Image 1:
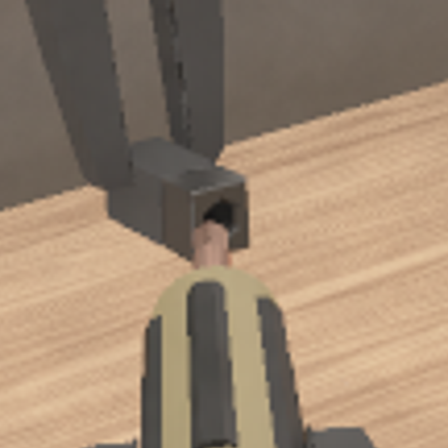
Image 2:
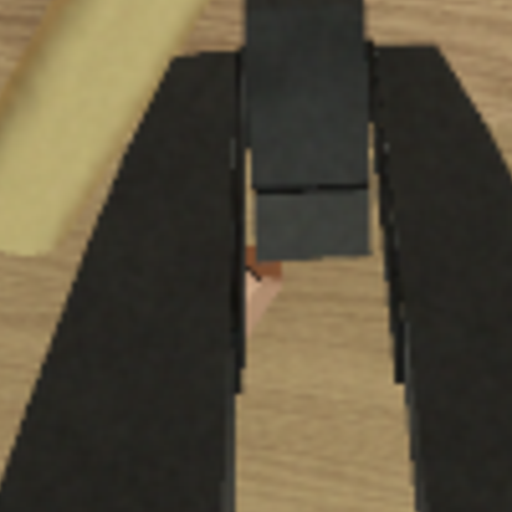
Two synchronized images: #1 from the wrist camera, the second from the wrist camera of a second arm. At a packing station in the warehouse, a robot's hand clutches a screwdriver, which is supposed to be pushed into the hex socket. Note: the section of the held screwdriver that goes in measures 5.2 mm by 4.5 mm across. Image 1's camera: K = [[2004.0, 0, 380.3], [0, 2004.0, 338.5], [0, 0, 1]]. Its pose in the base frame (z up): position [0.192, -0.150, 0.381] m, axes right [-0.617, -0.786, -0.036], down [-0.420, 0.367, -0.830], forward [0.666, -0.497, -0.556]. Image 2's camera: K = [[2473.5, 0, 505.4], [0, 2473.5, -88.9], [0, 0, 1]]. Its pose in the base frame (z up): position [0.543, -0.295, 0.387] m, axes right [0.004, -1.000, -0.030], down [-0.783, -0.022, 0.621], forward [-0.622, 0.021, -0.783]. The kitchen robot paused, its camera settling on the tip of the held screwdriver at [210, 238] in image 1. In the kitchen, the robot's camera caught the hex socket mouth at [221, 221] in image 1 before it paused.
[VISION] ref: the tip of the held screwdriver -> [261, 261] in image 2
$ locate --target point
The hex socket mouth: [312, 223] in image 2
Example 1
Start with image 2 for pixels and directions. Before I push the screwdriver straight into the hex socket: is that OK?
No. Swing the screwdriver's tail end 32 degrees right and 3 degrees to the far side, pivoting on its tip. Move the screwdriver 4.4 mm right. Then push it straight in.
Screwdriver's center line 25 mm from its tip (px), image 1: [215, 301]
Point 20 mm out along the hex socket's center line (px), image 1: [306, 263]
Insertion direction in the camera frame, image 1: [-0.61, -0.32, 0.73]
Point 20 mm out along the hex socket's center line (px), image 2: [320, 403]
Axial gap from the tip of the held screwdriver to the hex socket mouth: 4.0 mm
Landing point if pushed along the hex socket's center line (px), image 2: [259, 224]
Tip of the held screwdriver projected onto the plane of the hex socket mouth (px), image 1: [194, 230]
